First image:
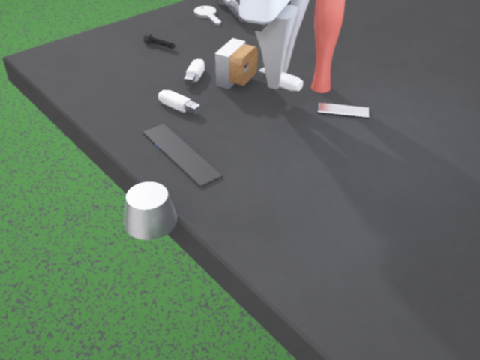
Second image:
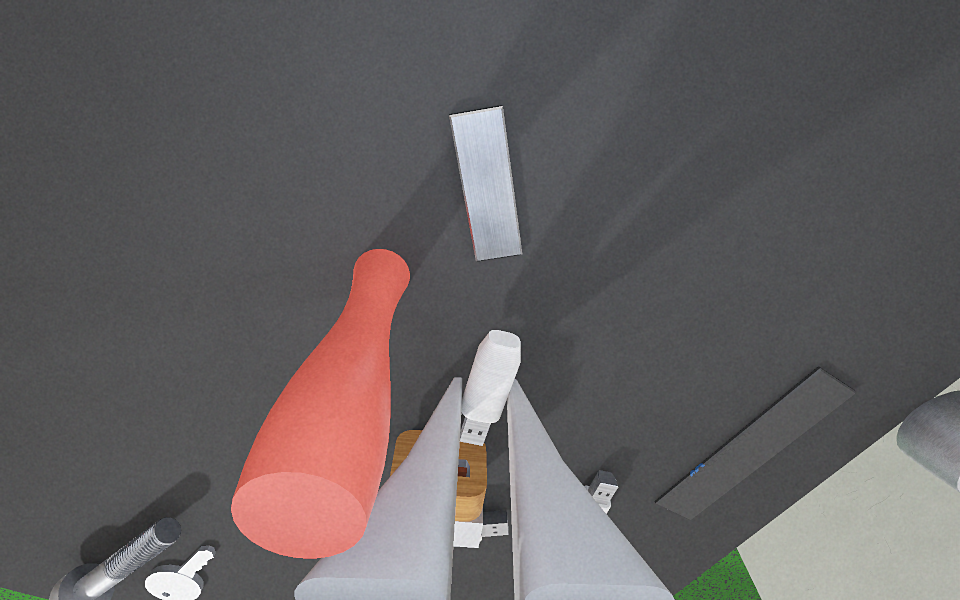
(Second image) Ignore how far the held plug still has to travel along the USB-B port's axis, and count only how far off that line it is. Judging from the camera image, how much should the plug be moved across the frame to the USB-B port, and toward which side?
2.8 mm toward the left
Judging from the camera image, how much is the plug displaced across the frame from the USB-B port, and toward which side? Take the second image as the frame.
2.8 mm toward the right
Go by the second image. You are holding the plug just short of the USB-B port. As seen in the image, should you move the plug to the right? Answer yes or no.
No
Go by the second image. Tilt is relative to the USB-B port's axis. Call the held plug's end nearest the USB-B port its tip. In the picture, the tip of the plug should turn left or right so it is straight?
right
